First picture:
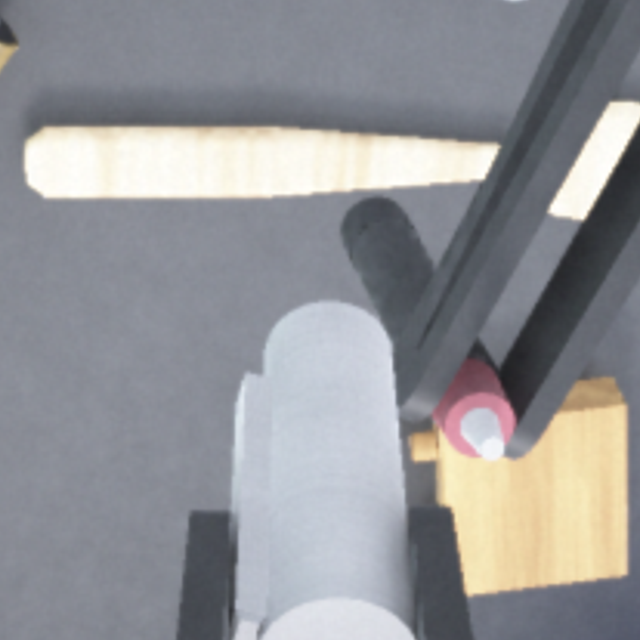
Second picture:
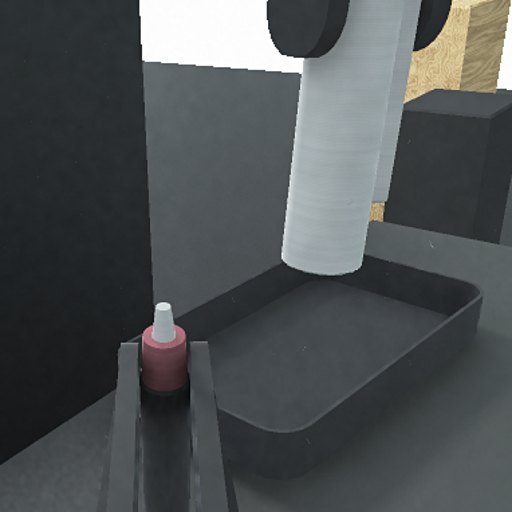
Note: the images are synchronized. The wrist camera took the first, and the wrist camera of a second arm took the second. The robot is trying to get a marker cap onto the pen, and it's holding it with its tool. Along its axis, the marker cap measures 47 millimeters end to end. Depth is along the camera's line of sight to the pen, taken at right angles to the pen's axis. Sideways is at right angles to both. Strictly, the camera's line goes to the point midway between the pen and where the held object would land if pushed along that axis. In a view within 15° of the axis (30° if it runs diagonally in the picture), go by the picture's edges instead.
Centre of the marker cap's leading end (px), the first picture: (327, 356)
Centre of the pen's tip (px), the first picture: (492, 449)
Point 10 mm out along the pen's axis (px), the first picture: (513, 489)
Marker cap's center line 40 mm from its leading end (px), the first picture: (335, 604)
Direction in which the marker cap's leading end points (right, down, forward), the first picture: [0.07, -0.55, 0.83]
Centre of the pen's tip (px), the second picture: (163, 306)
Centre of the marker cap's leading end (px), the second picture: (320, 261)
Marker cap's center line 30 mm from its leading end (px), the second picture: (348, 59)
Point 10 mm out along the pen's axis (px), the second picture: (162, 257)
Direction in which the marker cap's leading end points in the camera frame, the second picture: [0.00, 0.89, 0.45]
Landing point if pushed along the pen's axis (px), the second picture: (313, 325)
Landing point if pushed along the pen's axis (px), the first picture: (311, 312)
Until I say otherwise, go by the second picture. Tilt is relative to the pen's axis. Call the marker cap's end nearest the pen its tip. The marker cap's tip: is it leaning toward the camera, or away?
toward
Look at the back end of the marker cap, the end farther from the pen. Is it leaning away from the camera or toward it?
Away
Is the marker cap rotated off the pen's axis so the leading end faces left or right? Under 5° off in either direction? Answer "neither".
neither
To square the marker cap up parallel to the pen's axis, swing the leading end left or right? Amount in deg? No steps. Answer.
Right, 2°
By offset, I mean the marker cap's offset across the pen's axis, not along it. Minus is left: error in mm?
25 mm
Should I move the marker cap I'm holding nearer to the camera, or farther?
I should move it farther.
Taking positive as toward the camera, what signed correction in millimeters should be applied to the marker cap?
-4 mm
